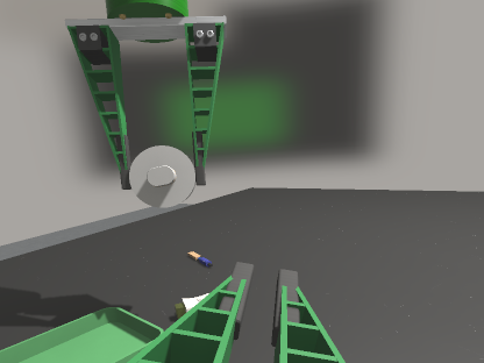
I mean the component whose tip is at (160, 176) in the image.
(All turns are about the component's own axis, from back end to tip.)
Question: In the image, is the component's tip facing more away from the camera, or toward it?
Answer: Toward

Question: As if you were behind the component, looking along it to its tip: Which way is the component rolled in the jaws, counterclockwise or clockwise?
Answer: Clockwise
